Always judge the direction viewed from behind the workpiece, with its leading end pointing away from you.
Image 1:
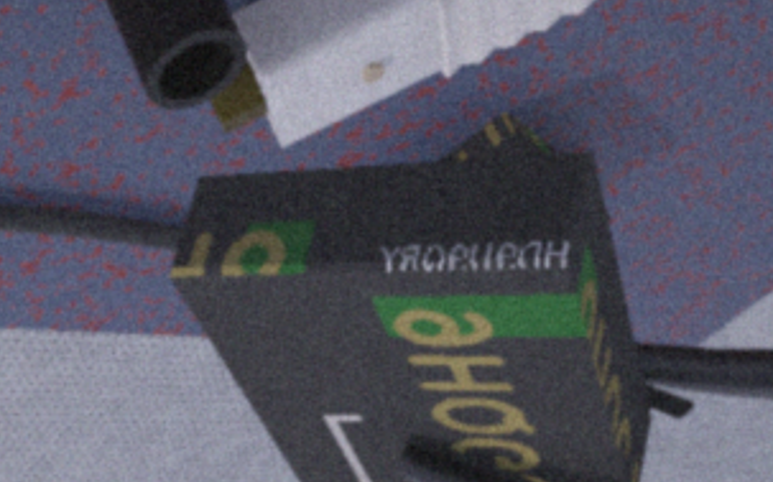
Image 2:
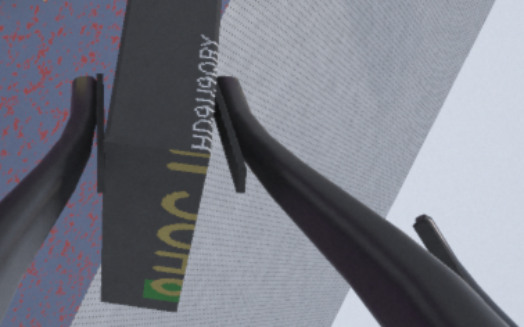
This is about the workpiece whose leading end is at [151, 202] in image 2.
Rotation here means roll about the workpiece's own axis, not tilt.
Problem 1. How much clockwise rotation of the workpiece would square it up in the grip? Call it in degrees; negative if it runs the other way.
-9
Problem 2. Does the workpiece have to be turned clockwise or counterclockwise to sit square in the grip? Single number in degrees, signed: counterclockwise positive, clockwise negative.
9
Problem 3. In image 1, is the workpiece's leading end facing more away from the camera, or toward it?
Toward
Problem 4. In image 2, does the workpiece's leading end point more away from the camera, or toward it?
Away
